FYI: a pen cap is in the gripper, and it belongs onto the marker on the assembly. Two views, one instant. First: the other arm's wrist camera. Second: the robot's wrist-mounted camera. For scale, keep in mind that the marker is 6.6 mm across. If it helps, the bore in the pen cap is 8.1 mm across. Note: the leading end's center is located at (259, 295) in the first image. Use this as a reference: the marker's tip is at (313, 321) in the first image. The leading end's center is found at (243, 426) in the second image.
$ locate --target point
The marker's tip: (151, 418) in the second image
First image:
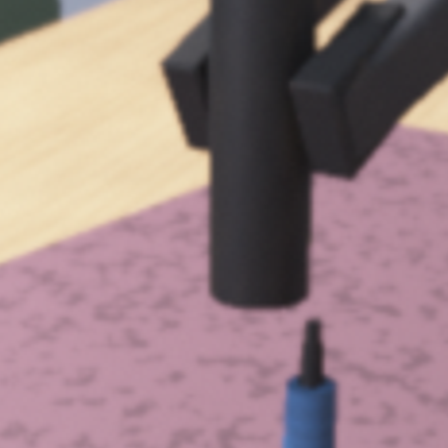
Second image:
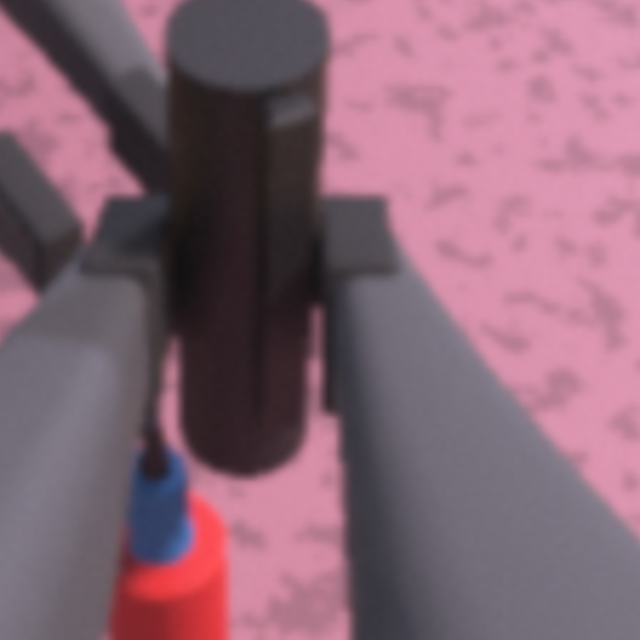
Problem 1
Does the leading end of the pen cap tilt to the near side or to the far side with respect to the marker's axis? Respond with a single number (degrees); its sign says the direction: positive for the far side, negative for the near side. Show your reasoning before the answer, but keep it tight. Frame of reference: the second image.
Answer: If it were straight, the pen cap would be seen about 38° from end-on
It's seen about 36° from end-on
Its tail end leans 38 - 36 = 2° to the near side, so its leading end points to the far side
So: 2
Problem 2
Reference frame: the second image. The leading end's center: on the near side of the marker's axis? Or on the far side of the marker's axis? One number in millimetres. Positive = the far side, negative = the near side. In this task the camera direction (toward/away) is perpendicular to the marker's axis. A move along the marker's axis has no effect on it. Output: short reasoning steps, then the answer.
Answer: The second image: leading end at (243, 426), marker at (151, 418)
The first image: leading end at (259, 295), marker at (313, 321)
Let g be the gap along the axis, d the offset away from the second image's camera, and s the offset to the right in the second image
s ≈ 8.4 mm
In the second image it looks -1.5 mm out along the axis: 0.62 g + 0.78 d - 0.04 s = -1.5
In the first image it looks 2.9 mm out along the axis: 0.93 g - 0.33 d + 0.17 s = 2.9
Solving: g = 0.8 mm, d = -2.1 mm
So: -2.1
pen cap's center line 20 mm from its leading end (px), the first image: (262, 124)
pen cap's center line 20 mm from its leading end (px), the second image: (245, 282)
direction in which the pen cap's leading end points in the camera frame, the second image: [-0.02, 0.72, 0.70]
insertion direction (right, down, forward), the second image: [0.00, 0.74, 0.67]
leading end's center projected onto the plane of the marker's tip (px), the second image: (243, 431)
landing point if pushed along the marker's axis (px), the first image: (259, 301)
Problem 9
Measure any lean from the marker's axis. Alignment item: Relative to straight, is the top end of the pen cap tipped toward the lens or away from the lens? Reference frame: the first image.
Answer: The top end is tipped 2° away from the lens.
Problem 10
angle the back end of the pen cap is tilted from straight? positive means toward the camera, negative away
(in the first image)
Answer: -2°
